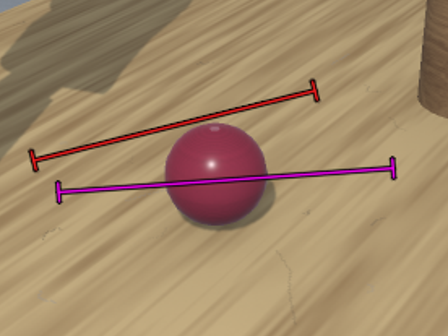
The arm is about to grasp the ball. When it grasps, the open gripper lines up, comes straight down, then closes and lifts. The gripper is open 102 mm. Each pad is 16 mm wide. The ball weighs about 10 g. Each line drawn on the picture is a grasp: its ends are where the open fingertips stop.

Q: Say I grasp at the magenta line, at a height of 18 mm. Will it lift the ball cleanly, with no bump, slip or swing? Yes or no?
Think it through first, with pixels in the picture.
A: Open fingertips: (58, 192) and (393, 168)
Way in: clear.
The fingers overlap it by 14 mm from their tips.
Width at the pads: 30 mm
Once gripped, the pads press on it about 10° from head-on.
Weight: about 10 g
Center of mass: (216, 174), 7 mm horizontally from the middle of where it's gripped
The pads can hold that.
Answer: Yes
